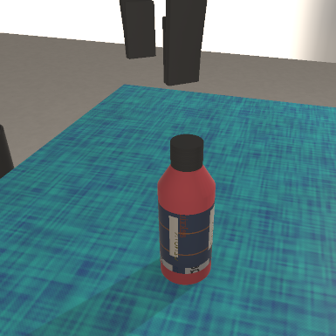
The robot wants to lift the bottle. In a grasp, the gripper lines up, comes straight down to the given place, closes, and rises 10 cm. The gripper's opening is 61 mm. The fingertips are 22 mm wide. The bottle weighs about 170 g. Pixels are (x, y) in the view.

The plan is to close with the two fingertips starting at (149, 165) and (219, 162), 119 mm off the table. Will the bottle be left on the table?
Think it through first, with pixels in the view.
Way in: clear.
The fingers overlap it by 23 mm from their tips.
Width at the pads: 27 mm
Once gripped, the pads press on it head-on.
Weight: about 170 g
Center of mass: (186, 219), 3 mm horizontally from the middle of where it's gripped
The pads can hold that.
Answer: No
